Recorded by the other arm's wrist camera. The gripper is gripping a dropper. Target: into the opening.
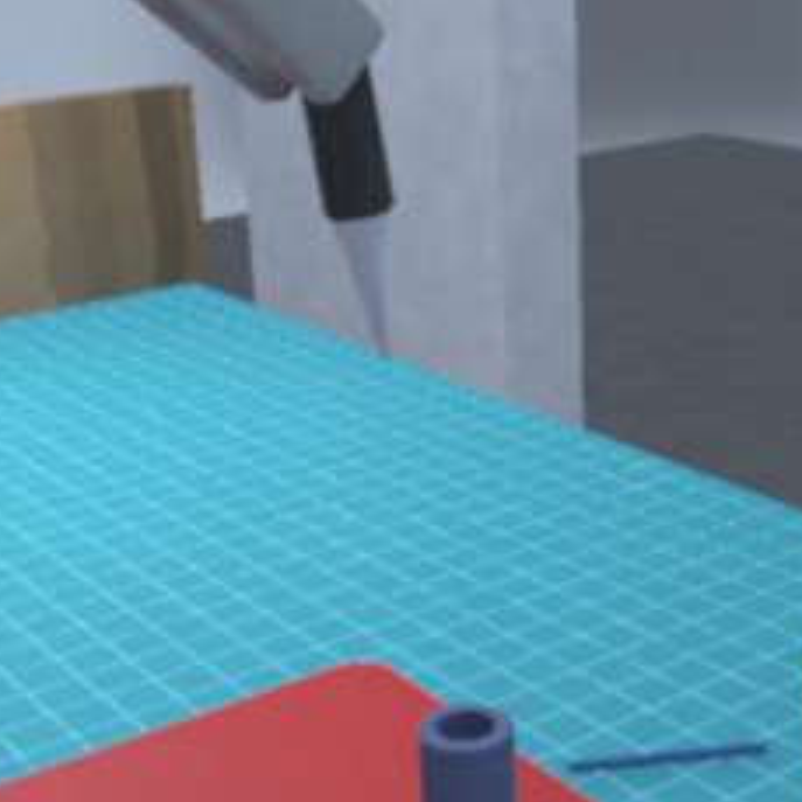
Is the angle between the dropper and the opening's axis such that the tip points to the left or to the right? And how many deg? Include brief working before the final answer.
Tip at [388, 359]
30 mm back along its center line: [357, 198]
If it were straight, that would be at [379, 197]
The difference has a component of 22.0 px to the left
At about 5.68 px/mm, that's 22.0 / 5.68 = 3.9 mm
Its top leans asin(3.9 / 30) = 7° that way, so its tip points to the right
So: 7 deg right
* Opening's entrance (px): [465, 725]
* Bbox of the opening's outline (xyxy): [435, 710, 496, 741]
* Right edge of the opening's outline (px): [496, 723]
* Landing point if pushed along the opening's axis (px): [408, 721]
